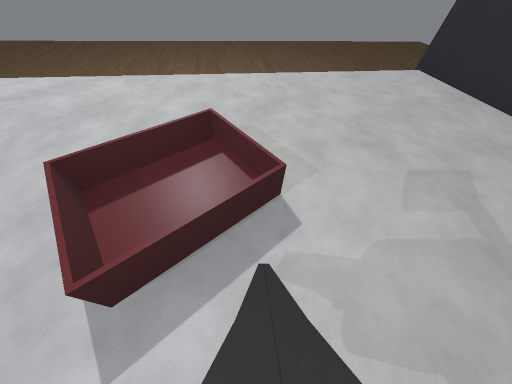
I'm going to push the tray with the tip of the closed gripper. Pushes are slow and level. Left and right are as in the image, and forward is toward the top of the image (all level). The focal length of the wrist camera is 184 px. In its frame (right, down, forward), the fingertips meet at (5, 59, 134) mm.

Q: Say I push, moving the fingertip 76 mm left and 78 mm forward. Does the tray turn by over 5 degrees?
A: No

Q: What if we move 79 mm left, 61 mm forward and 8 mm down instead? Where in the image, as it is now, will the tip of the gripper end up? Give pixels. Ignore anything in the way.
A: (179, 207)

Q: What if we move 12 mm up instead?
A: (264, 267)

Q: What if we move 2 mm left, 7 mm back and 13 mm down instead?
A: (260, 288)
